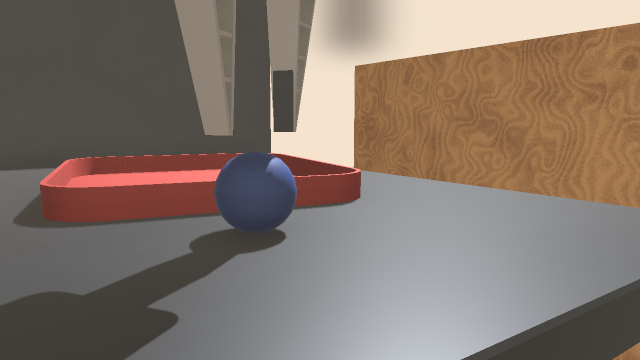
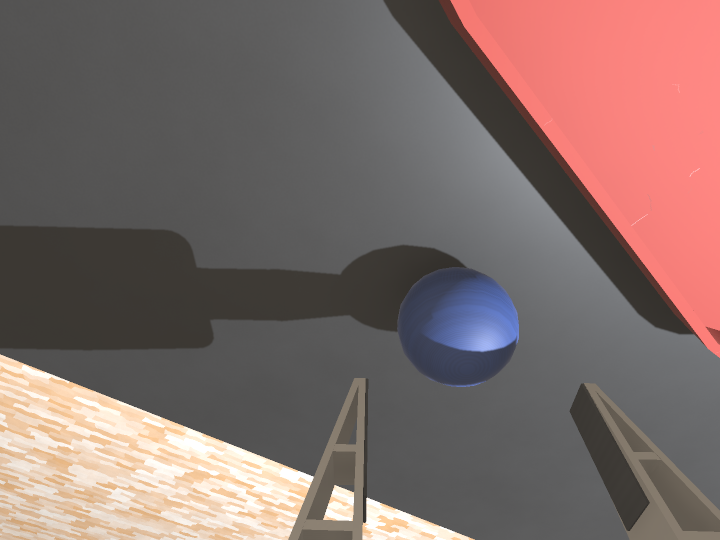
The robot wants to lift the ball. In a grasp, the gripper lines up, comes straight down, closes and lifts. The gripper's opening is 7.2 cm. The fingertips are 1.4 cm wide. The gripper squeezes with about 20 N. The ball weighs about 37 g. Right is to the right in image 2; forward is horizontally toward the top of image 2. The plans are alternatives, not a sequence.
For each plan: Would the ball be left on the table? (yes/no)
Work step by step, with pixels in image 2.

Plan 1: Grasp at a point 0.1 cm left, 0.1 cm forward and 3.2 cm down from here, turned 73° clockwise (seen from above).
Open fingertips: (436, 262) and (468, 390)
Their height above the table: 2.8 cm
Way in: clear.
The fingers overlap it by 2.1 cm from their tips.
Width at the pads: 4.9 cm
Once gripped, the pads press on it head-on.
Weight: about 37 g
Center of mass: (456, 325), 0.2 cm horizontally from the middle of where it's gripped
The pads can hold that.
Answer: no

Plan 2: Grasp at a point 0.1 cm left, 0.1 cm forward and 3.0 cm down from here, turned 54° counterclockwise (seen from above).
Open fingertips: (397, 383) and (520, 277)
Their height above the table: 3.0 cm
Way in: clear.
The fingers overlap it by 1.9 cm from their tips.
Width at the pads: 4.8 cm
Once gripped, the pads press on it head-on.
Weight: about 37 g
Center of mass: (456, 325), 0.2 cm horizontally from the middle of where it's gripped
The pads can hold that.
Answer: no
